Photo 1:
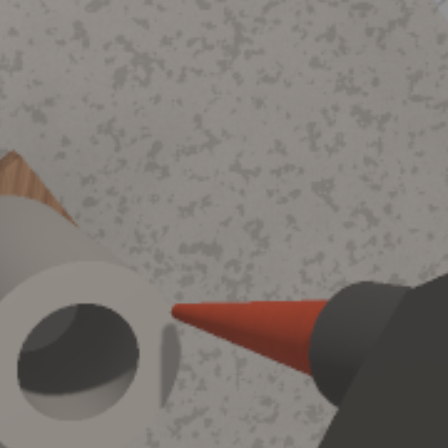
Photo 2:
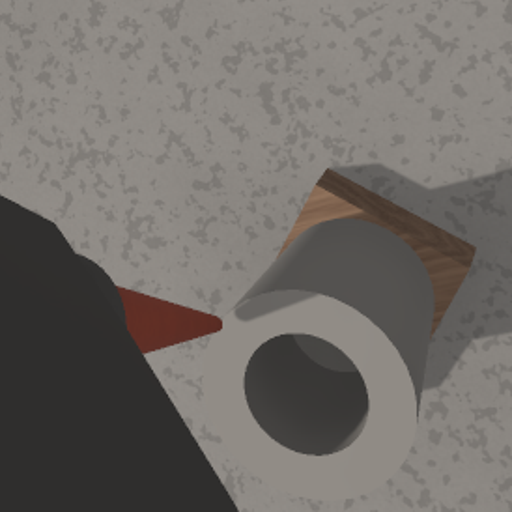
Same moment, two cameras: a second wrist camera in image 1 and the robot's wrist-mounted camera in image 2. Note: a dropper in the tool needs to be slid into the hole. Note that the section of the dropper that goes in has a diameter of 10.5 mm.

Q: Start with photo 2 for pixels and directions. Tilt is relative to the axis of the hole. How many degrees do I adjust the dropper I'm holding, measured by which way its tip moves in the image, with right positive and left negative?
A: -10°
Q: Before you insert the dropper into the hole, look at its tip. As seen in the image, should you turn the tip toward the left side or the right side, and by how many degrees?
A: The left side, 10 degrees
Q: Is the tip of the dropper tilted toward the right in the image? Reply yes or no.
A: yes
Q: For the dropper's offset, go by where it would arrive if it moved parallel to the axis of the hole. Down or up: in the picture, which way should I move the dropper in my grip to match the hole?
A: down
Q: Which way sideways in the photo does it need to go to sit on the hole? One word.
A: right
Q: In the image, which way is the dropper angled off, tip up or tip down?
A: Tip down
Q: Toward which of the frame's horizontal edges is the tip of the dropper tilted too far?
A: Toward the bottom edge
